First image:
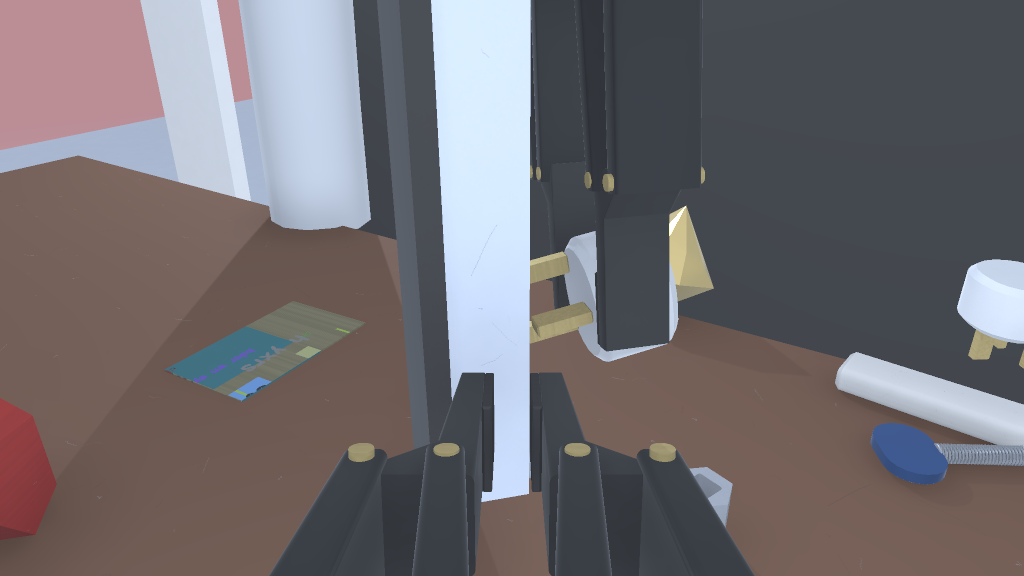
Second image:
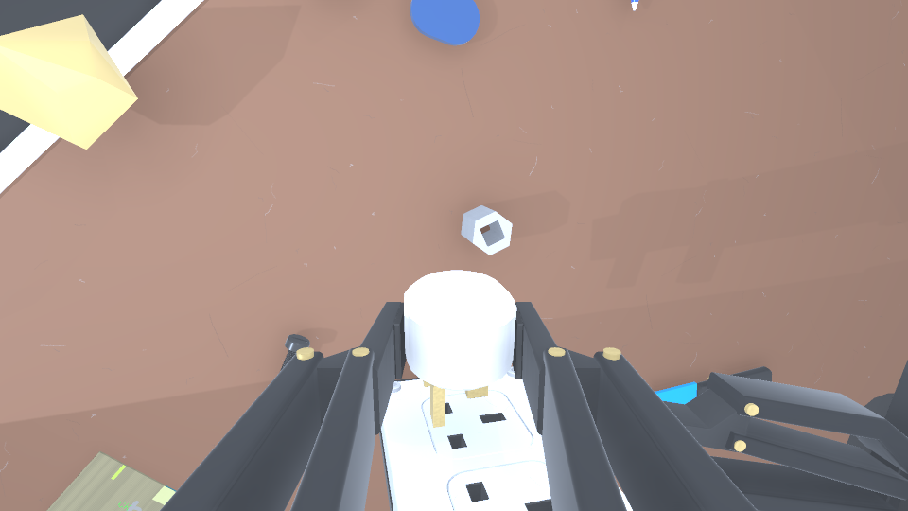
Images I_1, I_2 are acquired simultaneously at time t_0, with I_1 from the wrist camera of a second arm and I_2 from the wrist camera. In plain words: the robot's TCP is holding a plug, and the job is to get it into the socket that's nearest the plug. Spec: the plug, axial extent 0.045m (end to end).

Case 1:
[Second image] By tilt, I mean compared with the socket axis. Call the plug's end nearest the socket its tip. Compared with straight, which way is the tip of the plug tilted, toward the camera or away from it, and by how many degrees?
Away from the camera, 10°
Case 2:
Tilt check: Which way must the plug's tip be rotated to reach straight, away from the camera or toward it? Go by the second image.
The tip must be rotated 10° toward the camera.
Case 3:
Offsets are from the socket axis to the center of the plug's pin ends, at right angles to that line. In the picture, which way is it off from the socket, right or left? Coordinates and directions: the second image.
left
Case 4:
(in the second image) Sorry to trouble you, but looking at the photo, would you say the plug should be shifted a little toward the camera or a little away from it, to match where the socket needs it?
away
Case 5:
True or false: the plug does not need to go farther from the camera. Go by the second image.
False
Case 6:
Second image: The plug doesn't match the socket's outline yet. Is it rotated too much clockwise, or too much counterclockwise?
It's rotated too much clockwise.
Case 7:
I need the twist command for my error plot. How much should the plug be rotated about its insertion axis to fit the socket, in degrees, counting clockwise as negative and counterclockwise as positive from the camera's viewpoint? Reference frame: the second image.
2°
